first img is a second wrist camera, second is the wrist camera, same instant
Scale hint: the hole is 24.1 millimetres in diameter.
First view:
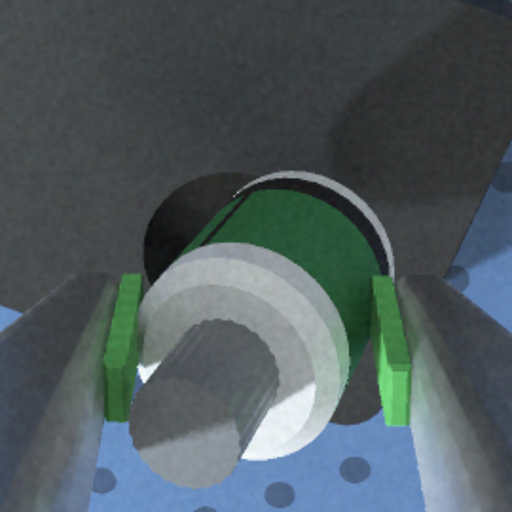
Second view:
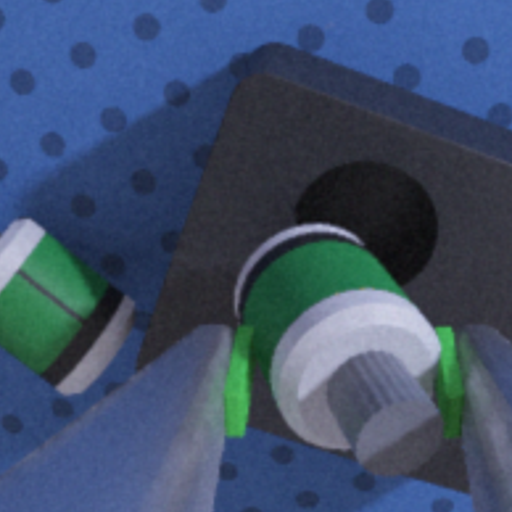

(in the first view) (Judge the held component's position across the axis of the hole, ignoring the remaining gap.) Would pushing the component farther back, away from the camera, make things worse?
No
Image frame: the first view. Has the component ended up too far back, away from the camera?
No
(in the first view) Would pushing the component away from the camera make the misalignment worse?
No
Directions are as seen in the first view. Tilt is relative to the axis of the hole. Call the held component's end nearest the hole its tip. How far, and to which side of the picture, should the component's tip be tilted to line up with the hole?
18° to the left
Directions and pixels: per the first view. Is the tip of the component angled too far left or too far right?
Too far right
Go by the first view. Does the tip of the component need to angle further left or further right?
Further left
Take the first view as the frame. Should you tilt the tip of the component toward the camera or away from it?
toward
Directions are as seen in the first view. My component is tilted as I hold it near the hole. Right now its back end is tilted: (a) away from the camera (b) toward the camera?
b
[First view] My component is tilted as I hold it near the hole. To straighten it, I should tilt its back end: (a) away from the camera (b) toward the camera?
a
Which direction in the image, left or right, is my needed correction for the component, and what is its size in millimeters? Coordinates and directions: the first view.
Left, 9.8 mm
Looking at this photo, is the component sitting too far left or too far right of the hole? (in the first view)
It's sitting too far right.
